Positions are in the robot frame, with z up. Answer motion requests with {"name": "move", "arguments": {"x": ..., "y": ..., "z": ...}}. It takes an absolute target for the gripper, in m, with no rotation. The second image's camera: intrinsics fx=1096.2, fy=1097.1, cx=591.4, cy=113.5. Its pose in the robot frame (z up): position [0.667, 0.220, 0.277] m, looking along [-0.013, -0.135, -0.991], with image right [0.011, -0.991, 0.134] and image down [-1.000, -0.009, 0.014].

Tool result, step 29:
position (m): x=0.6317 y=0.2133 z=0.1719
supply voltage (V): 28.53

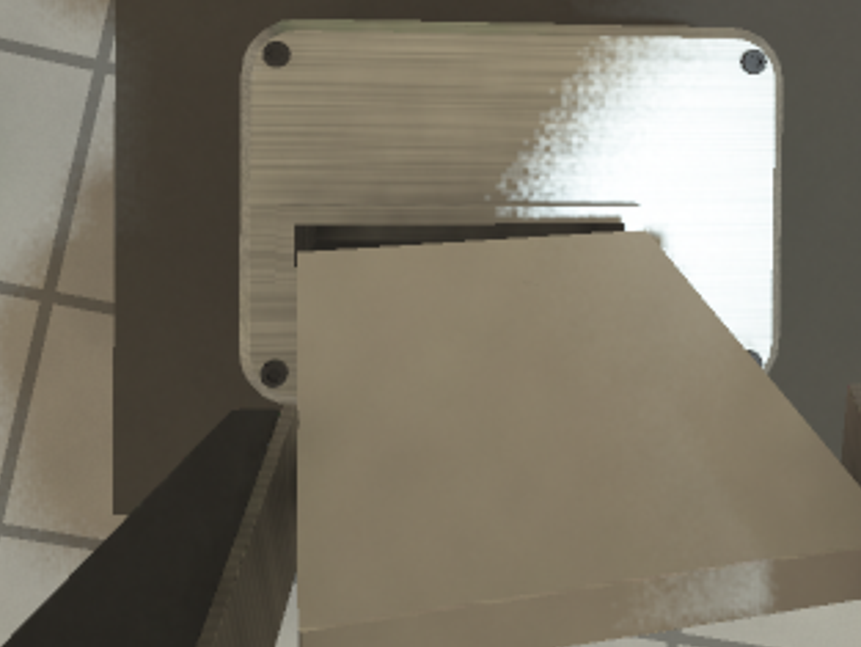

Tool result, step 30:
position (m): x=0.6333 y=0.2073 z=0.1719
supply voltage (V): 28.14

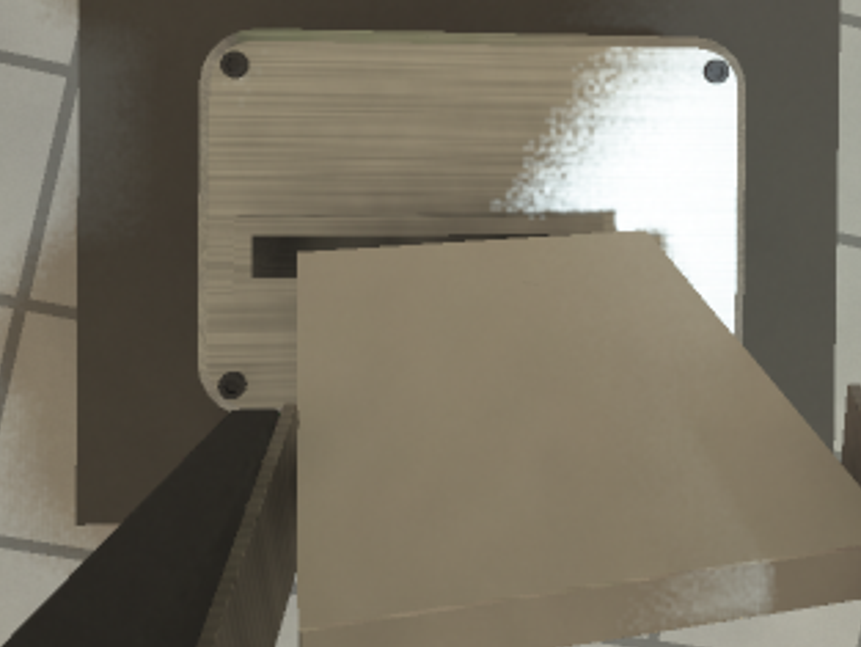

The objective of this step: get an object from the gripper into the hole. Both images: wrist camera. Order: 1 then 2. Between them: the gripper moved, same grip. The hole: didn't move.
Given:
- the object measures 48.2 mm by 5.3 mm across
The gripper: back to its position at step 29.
{"name": "move", "arguments": {"x": 0.6317, "y": 0.2133, "z": 0.1719}}
